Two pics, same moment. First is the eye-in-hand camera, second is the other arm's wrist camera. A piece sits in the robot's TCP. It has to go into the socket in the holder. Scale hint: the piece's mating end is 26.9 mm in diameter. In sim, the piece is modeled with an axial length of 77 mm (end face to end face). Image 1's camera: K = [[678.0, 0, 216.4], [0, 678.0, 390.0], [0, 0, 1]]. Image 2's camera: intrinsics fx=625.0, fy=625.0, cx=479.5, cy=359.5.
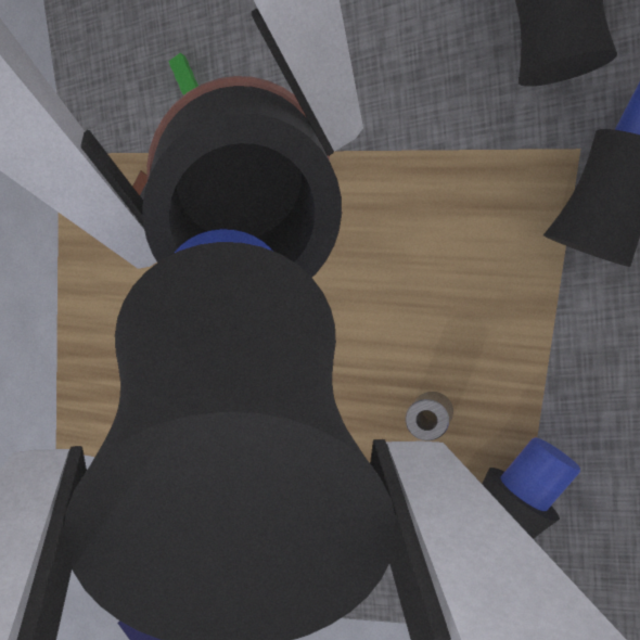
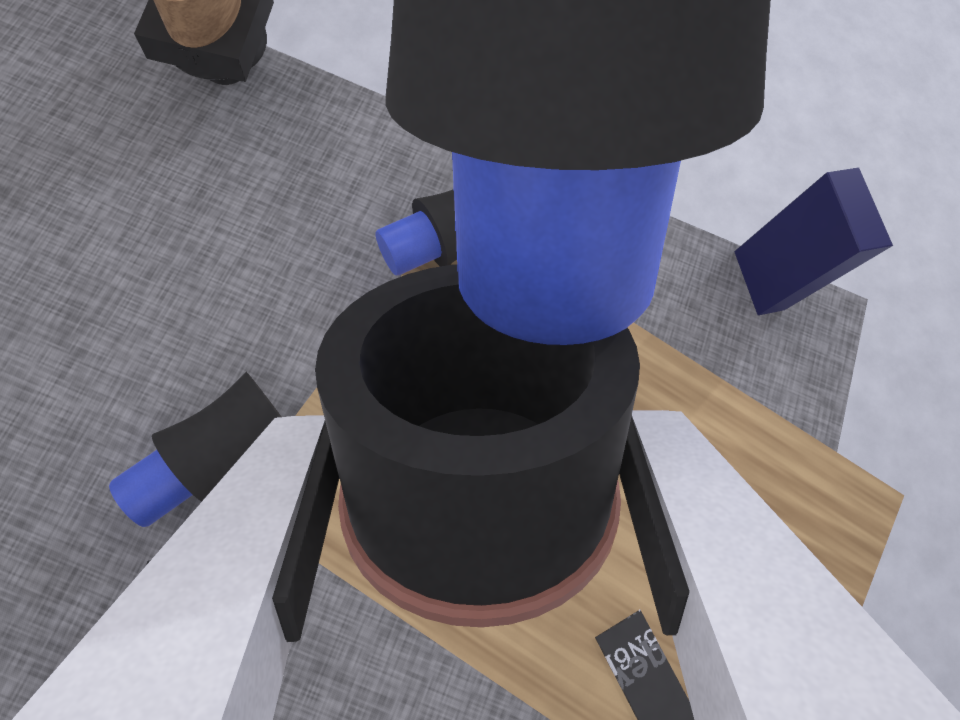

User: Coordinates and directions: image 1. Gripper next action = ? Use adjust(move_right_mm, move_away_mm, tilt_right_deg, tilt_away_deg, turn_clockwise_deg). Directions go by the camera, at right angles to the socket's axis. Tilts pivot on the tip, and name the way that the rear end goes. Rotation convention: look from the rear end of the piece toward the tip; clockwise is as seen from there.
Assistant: adjust(4.7, -14.0, 0, 1, 0)
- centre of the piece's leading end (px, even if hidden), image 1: (223, 286)
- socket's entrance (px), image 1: (242, 218)
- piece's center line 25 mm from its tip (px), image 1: (225, 342)
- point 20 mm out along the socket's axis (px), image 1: (245, 256)
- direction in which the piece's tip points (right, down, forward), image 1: [0.00, -0.55, 0.84]
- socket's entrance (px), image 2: (477, 348)
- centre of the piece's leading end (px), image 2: (554, 285)
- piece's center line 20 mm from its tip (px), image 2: (564, 147)
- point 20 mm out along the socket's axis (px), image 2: (475, 209)
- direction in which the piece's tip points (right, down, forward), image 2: [0.02, 0.75, 0.67]
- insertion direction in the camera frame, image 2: [0.01, 0.76, 0.65]
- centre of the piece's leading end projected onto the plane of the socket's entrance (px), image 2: (553, 303)
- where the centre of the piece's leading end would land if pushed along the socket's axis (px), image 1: (223, 280)

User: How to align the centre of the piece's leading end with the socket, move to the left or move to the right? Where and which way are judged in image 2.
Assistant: left

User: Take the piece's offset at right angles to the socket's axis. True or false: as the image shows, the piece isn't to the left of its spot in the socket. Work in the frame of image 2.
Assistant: True
